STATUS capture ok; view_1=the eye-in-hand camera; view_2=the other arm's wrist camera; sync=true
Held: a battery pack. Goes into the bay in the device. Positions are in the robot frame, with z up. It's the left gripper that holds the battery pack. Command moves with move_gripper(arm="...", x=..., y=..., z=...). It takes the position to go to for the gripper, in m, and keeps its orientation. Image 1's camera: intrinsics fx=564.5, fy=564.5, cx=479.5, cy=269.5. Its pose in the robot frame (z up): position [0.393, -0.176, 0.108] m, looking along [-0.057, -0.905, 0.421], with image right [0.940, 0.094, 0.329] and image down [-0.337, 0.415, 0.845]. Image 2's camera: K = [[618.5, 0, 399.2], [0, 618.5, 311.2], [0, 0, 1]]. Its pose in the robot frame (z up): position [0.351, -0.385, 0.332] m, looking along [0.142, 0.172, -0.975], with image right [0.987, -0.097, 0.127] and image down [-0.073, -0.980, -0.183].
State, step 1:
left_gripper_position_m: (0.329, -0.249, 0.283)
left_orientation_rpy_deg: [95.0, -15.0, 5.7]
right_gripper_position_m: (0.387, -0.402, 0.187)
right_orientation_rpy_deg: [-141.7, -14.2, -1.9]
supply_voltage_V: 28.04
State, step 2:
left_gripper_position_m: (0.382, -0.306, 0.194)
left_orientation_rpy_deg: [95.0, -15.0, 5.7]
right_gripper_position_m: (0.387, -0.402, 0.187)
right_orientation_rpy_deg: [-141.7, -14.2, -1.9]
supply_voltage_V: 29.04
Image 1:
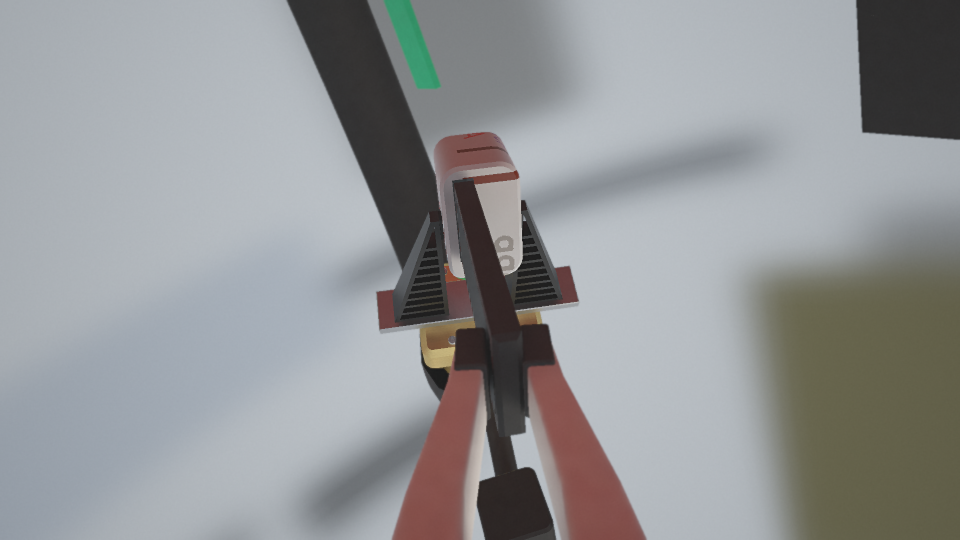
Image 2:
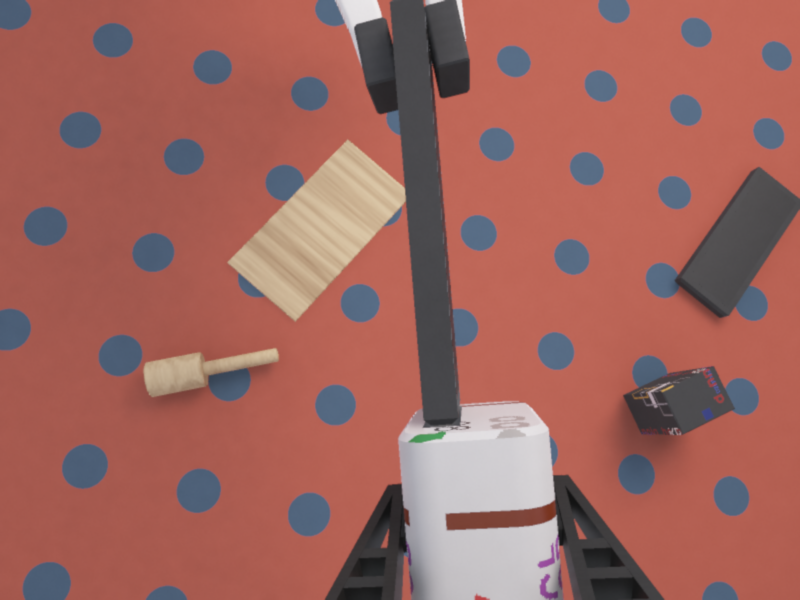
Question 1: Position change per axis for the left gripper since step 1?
(0.053, -0.057, -0.089)

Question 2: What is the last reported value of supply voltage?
29.04 V

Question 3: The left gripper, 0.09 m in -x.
move_gripper(arm="left", x=0.292, y=-0.306, z=0.194)
